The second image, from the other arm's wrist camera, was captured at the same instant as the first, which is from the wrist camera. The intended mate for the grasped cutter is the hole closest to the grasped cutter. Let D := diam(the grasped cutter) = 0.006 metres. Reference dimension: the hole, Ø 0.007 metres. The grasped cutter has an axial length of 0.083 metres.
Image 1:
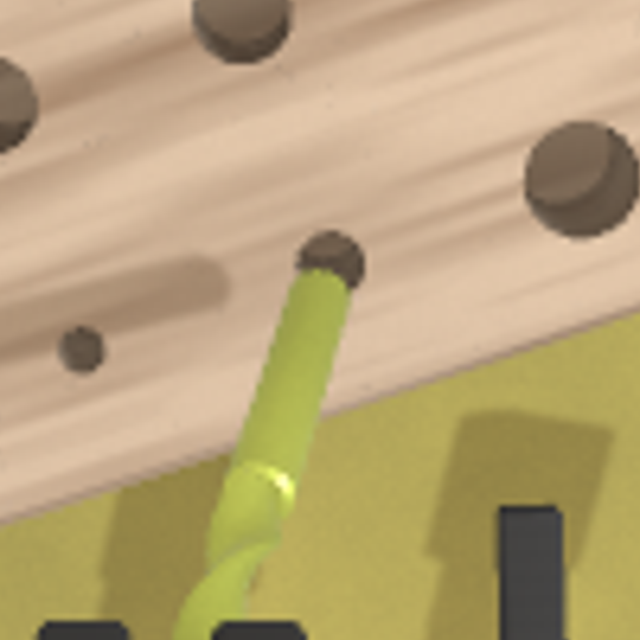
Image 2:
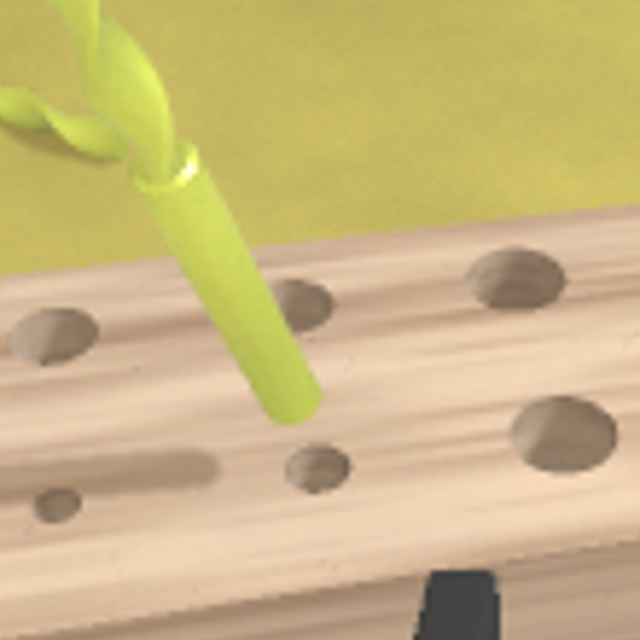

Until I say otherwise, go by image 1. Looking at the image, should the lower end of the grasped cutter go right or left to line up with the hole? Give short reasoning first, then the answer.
Leading end at [320, 295], hole at [330, 265]
Gap along the axis ≈ 10.1 mm
Pushed straight in, it lands at [317, 273]
Its miss has a component of 13.4 px left
Scale that way ≈ 10.1 px/mm
Offset = 13.4 / 10.1 = 1.3 mm
=> right
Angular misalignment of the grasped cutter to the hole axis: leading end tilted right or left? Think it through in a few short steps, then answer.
Leading end at [320, 295]
50 mm back along its center line: [229, 587]
If it were straight, that would be at [338, 445]
The difference has a component of 104.8 px left
At about 13.34 px/mm, that's 104.8 / 13.34 = 7.9 mm
Its back end leans asin(7.9 / 50) = 9° that way, so its leading end points right
=> right
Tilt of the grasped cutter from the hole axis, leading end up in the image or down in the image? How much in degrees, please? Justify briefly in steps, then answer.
Leading end at [320, 295]
50 mm back along its center line: [229, 587]
If it were straight, that would be at [338, 445]
The difference has a component of 152.4 px down in the image
At about 12.68 px/mm, that's 152.4 / 12.68 = 12.0 mm
Its back end leans asin(12.0 / 50) = 14° that way, so its leading end points up in the image
=> up, 14°
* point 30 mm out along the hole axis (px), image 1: [341, 338]
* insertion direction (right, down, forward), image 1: [0.06, -0.26, 0.96]
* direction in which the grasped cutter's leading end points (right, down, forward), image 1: [0.21, -0.48, 0.85]
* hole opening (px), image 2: [317, 468]
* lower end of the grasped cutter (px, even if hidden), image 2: [294, 403]
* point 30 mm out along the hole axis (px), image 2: [292, 244]
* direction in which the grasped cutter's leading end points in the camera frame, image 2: [0.13, 0.54, 0.83]
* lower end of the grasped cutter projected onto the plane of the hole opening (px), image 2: [303, 472]
